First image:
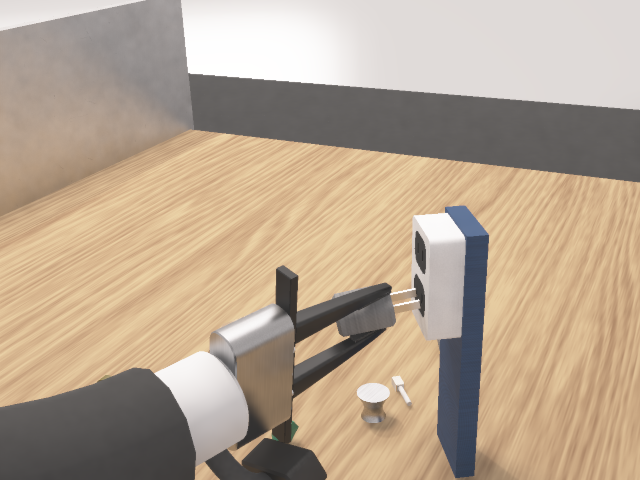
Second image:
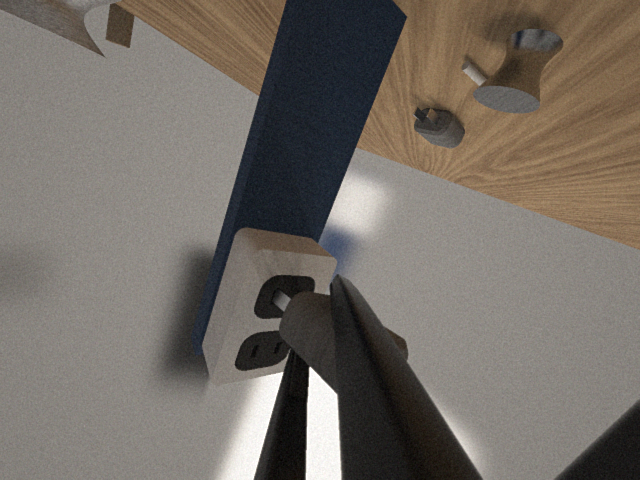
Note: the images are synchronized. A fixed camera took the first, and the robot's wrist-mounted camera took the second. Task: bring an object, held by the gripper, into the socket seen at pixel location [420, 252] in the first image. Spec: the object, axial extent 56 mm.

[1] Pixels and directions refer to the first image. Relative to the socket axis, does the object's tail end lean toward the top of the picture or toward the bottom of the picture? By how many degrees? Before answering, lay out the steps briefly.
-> Tip at x=418, y=297
30 mm back along its center line: x=374, y=307
If it were straight, that would be at x=373, y=302
The difference has a component of 5.7 px toward the bottom of the picture
At about 1.51 px/mm, that's 5.7 / 1.51 = 3.8 mm
Its tail end leans asin(3.8 / 30) = 7° that way, so its tip points toward the top of the picture
Final answer: 7° down

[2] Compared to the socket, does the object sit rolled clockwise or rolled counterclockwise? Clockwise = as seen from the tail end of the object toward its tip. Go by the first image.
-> Clockwise

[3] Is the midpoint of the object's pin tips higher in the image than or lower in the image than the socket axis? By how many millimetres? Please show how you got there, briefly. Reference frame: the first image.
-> Tip at x=418, y=297, socket at x=420, y=252
Gap along the axis ≈ 0.9 mm
Pushed straight in, it lands at x=419, y=297
Its miss has a component of 45.2 px toward the bottom of the picture
Scale that way ≈ 1.52 px/mm
Offset = 45.2 / 1.52 = 29.7 mm
Final answer: 29.7 mm lower

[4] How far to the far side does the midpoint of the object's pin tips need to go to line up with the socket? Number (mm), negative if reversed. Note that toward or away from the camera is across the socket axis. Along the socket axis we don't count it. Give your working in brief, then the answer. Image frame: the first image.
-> The first image: tip at x=418, y=297, socket at x=420, y=252
The second image: tip at x=286, y=295, socket at x=266, y=350
Let g be the gap along the axis, d the offset away from the first image's camera, and s the offset downward in the first image
s ≈ 29.6 mm
In the first image it looks 3.9 mm out along the axis: 0.97 g + 0.23 d - 0.01 s = 3.9
In the second image it looks 18.5 mm across the axis (right is positive): 0.99 d + 0.14 s = 18.5
Solving: g = 0.9 mm, d = 14.5 mm
Final answer: -14.5

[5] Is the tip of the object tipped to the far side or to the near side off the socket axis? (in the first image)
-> Near side
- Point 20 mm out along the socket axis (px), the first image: x=390, y=255
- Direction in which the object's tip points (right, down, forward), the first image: [0.98, -0.21, -0.03]
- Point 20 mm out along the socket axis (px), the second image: x=282, y=382
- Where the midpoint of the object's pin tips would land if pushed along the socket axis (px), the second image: x=285, y=294

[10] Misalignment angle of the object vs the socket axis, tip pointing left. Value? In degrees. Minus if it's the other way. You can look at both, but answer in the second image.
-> 9

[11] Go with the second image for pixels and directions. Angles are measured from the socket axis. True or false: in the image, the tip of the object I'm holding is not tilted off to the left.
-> False
